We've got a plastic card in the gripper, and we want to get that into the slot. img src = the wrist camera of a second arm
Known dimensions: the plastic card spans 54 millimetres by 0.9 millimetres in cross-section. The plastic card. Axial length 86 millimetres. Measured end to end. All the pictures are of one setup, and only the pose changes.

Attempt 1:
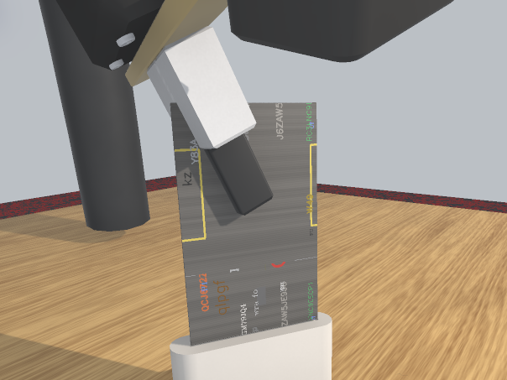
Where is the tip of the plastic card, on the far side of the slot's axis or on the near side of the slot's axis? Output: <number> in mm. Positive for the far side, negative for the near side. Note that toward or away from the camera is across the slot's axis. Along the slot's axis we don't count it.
0.0

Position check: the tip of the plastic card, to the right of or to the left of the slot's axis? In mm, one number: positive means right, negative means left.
0.0

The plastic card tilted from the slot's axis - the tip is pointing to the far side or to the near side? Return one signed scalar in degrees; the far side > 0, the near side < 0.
0.0

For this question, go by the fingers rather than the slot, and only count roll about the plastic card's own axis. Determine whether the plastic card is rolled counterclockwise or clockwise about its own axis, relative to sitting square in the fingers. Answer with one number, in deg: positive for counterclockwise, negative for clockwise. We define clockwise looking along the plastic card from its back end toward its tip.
0.0

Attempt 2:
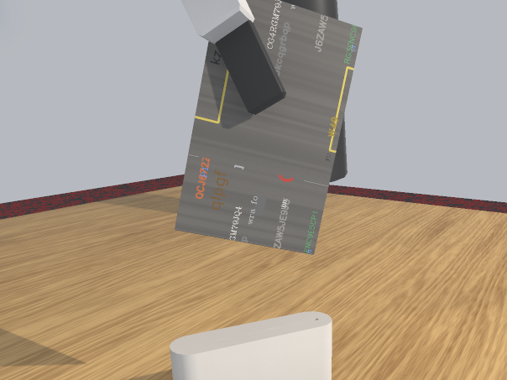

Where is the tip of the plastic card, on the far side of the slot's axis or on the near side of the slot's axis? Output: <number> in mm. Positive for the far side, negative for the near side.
-0.9

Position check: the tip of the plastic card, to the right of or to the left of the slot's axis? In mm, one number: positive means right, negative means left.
-2.6

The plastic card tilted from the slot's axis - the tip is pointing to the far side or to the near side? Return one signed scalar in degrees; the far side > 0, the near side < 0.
-8.2

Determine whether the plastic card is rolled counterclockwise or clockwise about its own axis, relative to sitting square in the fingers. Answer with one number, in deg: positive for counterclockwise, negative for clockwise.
27.3

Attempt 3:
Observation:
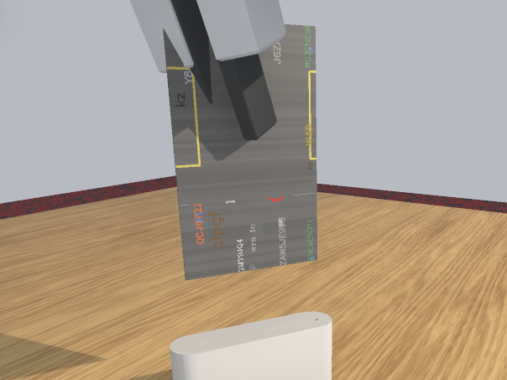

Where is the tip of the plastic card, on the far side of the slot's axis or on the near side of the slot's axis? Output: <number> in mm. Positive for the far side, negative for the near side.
0.2

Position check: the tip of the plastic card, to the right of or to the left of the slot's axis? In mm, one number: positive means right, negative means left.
0.0

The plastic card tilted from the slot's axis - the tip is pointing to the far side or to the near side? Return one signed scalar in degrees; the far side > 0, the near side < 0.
0.0

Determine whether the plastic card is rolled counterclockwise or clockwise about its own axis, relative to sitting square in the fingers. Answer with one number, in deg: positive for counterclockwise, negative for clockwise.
-30.2
